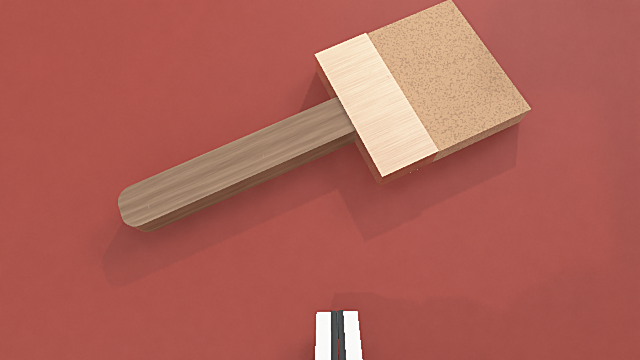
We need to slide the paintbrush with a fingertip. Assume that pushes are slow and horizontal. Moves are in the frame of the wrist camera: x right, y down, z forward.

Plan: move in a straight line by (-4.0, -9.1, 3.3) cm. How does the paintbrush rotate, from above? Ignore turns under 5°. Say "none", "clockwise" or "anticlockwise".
clockwise

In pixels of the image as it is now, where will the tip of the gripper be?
(246, 96)

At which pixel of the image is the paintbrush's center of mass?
(360, 113)

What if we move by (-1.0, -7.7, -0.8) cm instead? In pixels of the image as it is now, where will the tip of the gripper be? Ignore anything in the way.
(310, 113)
